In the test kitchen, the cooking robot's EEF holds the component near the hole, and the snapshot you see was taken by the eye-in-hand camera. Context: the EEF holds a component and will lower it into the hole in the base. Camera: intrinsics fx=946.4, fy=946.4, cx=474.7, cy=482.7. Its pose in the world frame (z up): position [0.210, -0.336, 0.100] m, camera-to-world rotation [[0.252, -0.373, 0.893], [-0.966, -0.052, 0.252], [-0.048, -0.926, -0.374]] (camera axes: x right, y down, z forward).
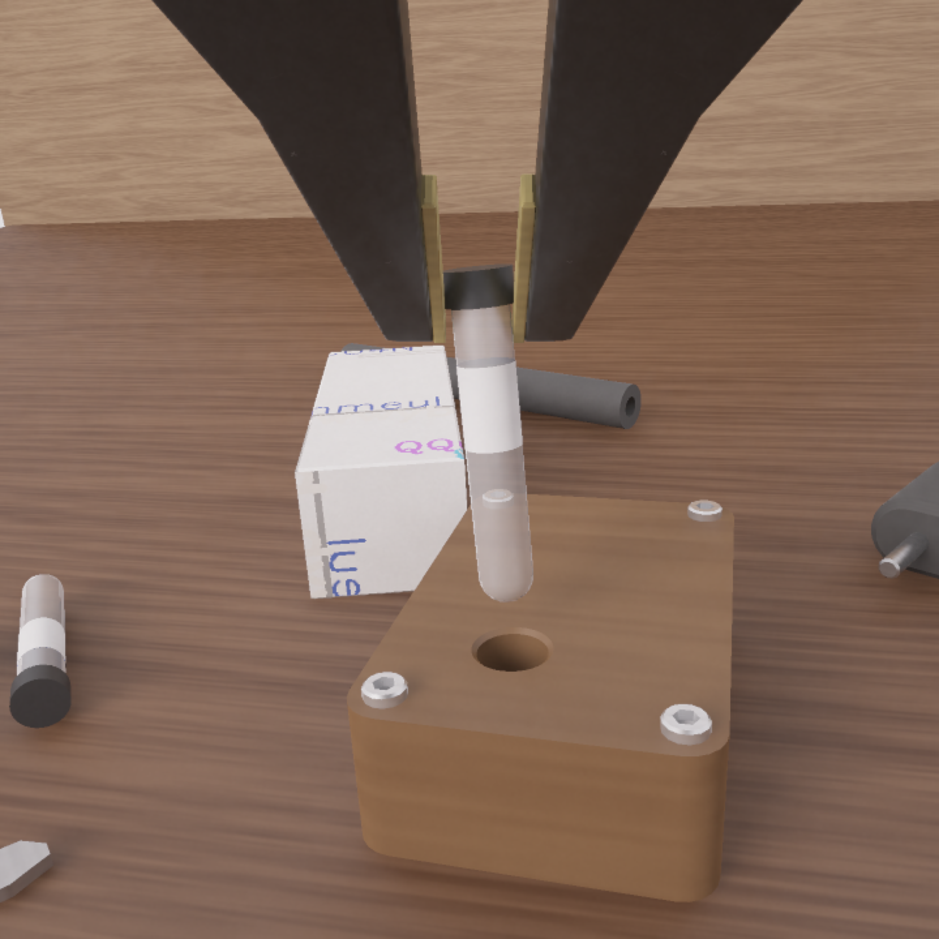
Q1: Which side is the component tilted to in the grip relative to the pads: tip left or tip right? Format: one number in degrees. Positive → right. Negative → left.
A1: 5.4
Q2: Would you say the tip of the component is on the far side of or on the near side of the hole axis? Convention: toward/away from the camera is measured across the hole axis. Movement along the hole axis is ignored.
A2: far side
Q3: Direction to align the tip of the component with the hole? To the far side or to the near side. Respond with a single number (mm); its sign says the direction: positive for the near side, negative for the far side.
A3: 5
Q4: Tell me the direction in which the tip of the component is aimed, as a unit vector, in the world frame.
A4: [-0.08, -0.07, -0.99]
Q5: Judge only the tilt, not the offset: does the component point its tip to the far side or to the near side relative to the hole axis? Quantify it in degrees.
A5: 5.5 deg to the near side
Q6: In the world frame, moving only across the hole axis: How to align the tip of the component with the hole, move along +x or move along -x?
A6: -x
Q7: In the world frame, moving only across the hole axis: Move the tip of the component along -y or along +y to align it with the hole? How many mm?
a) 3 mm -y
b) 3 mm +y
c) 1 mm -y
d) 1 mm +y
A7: c
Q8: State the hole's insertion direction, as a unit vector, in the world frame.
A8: [0.00, 0.00, -1.00]
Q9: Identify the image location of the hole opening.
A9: (512, 648)
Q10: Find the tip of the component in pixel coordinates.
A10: (508, 599)
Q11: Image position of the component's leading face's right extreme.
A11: (520, 598)
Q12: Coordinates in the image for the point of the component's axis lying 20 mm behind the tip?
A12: (496, 473)
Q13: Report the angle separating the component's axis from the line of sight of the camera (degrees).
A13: 66.5
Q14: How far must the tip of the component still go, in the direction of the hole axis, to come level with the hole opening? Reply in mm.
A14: 6 mm
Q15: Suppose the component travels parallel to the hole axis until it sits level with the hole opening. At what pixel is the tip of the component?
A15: (509, 631)
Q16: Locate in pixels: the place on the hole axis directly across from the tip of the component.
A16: (511, 615)
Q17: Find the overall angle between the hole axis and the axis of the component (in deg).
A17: 6.3
